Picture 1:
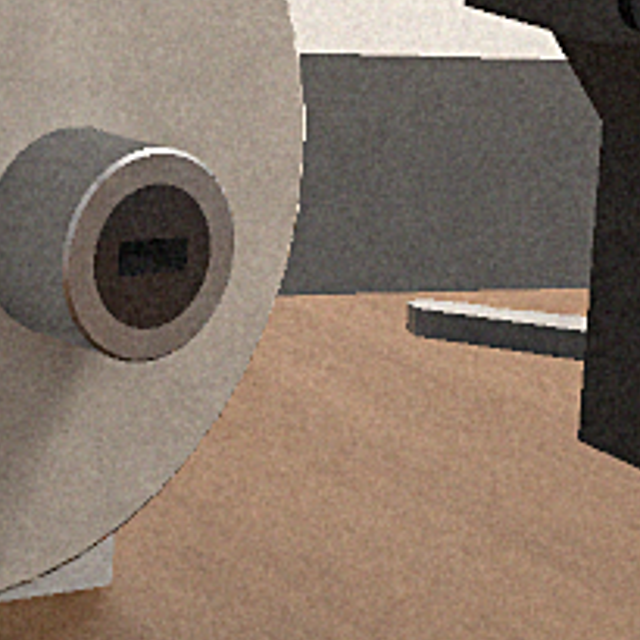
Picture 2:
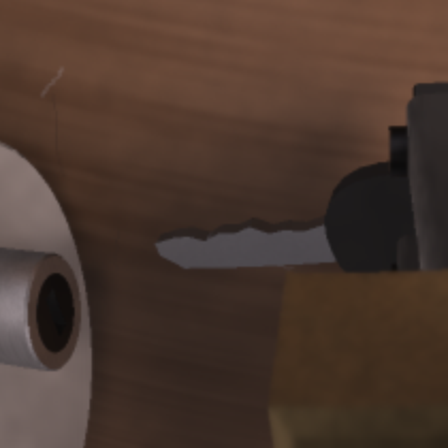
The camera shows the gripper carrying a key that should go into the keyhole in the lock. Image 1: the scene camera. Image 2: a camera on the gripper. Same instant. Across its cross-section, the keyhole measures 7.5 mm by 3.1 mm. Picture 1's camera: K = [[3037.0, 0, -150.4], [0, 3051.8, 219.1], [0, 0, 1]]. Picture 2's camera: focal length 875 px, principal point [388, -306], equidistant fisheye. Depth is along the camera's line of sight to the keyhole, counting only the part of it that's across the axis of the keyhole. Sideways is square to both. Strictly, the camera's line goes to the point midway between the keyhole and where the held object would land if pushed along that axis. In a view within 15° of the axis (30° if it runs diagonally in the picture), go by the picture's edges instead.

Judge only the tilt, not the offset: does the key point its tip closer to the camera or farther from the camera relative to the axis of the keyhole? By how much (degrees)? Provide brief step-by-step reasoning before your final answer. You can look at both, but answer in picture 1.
Tip at [414, 314]
10 mm back along its center line: [509, 328]
If it were straight, that would be at [498, 339]
The difference has a component of 8.2 px farther from the camera
At about 8.67 px/mm, that's 8.2 / 8.67 = 0.9 mm
Its back end leans asin(0.9 / 10) = 5° that way, so its tip points closer to the camera
Final answer: 5° closer
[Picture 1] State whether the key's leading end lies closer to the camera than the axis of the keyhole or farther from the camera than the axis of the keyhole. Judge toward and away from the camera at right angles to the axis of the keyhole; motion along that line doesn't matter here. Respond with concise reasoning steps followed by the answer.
Picture 1: tip at [414, 314], keyhole at [152, 256]
Picture 2: tip at [160, 244], keyhole at [55, 312]
Let g be the gap along the axis, d the offset away from picture 1's camera, and s the offset downward in picture 1
s ≈ -1.6 mm
In picture 1 it looks 22.5 mm out along the axis: 0.64 g + 0.77 d = 22.5
In picture 2 it looks 13.9 mm out along the axis: 0.9 g - 0.19 d + 0.39 s = 13.9
Solving: g = 19.0 mm, d = 13.4 mm
Final answer: Farther
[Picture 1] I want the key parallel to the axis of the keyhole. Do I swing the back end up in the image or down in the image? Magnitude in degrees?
7° down
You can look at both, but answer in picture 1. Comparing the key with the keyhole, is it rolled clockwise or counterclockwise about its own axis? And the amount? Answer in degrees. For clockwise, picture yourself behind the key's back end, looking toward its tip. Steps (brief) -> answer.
Across its tip, its midline runs from [414, 328] to [415, 300]
Matched to the keyhole, that would run from [414, 328] to [415, 300]
So it's rolled about 0°
Final answer: 0°
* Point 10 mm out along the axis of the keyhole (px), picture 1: [225, 278]
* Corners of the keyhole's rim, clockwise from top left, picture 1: [119, 241], [187, 236], [185, 271], [117, 276]
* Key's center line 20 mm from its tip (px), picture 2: [297, 239]
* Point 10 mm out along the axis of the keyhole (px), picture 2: [117, 319]
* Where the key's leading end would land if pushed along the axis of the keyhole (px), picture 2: [37, 235]
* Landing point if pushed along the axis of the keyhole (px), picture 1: [268, 272]
